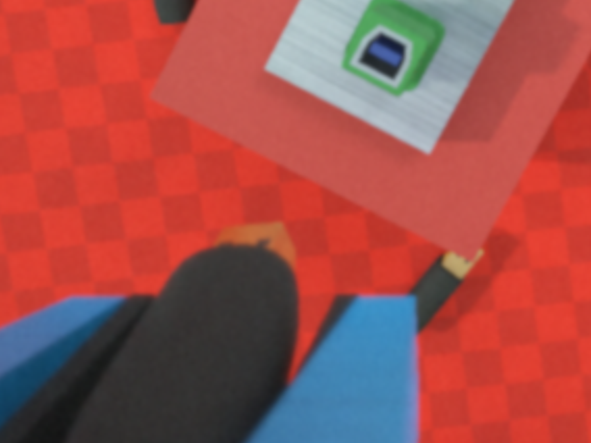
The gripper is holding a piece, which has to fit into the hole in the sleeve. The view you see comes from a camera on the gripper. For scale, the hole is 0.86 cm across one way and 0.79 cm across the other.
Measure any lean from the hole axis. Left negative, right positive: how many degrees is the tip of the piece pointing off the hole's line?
-10°
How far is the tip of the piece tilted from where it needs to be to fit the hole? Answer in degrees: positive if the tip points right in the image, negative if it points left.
-10°
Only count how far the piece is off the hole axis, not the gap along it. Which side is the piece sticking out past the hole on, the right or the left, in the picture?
right
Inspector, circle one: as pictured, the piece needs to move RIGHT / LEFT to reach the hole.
Left
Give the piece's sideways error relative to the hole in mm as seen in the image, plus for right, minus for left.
+0.9 mm
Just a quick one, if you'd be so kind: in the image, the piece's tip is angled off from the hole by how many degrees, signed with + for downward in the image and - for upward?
+4°
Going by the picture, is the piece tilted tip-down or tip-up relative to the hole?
tip-down
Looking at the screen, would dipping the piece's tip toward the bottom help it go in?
No
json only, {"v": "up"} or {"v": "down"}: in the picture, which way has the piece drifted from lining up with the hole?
{"v": "down"}
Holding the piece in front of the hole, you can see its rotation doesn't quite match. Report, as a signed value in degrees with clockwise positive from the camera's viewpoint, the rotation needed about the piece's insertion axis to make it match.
+29 degrees
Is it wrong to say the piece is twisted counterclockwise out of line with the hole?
No
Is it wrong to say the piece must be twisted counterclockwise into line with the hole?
Yes
